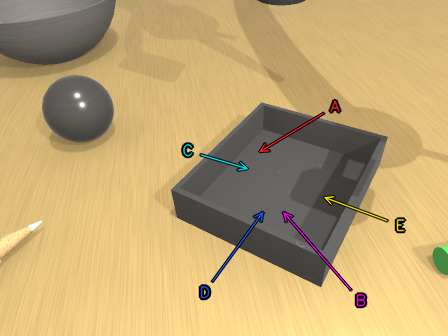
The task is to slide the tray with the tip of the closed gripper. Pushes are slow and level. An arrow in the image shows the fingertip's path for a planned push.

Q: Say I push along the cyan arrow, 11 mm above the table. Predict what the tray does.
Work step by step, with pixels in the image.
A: The push goes from (201, 154) to (247, 168).
In the image, it goes mostly right.
The center of mass is at (284, 181).
The push's line passes through the center of mass.
Pushing right, through the center of mass, slides it with almost no turn.
Answer: It slides along with almost no turn.
